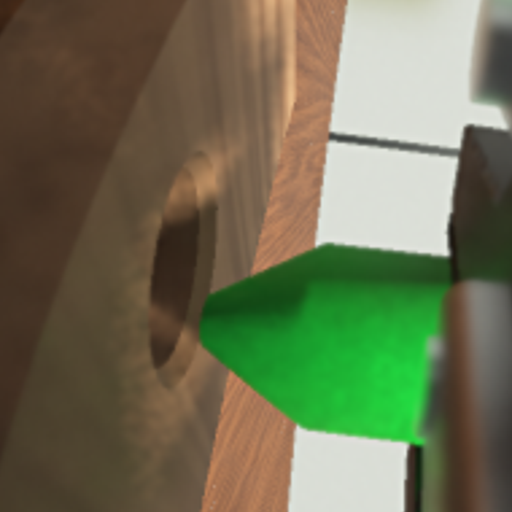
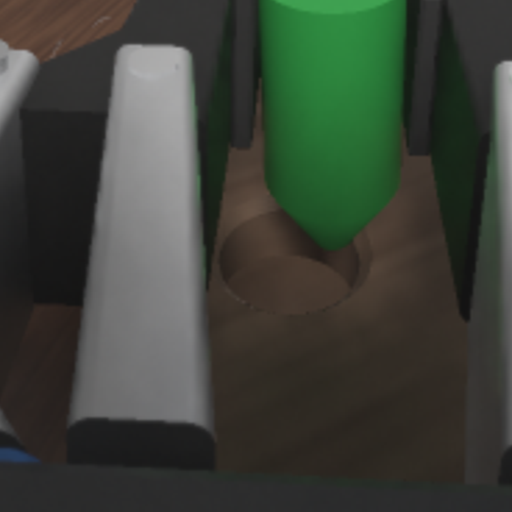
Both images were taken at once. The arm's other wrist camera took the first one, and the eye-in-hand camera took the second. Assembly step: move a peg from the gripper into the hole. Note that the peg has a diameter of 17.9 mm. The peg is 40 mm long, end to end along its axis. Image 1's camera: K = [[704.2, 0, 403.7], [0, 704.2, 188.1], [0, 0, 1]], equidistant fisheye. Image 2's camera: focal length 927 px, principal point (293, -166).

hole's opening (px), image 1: (187, 270)
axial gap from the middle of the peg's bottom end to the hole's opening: 2 mm
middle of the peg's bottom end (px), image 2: (332, 234)
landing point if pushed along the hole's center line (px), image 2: (331, 245)

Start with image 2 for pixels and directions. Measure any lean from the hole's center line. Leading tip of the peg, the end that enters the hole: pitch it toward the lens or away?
Toward the lens

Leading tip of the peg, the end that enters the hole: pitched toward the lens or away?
Away
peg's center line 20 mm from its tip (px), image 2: (332, 112)
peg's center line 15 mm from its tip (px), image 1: (361, 341)
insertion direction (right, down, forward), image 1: [-0.99, -0.13, -0.04]
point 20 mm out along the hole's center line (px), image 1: (402, 300)
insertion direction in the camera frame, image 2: [-0.03, 0.95, 0.30]
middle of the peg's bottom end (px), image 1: (208, 320)
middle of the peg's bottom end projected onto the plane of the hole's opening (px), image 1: (190, 317)
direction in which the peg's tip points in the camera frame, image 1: [-0.99, -0.11, 0.04]
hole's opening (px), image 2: (289, 249)

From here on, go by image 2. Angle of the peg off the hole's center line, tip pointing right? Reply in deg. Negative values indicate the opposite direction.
3

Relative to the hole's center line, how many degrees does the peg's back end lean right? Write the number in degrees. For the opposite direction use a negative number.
-3

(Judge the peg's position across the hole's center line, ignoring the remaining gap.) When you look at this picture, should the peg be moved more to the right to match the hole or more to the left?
left

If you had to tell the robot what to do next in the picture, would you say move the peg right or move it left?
I'd say move it left.
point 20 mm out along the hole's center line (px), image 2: (294, 121)

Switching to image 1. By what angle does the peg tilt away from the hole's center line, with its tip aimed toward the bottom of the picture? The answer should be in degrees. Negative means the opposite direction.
1
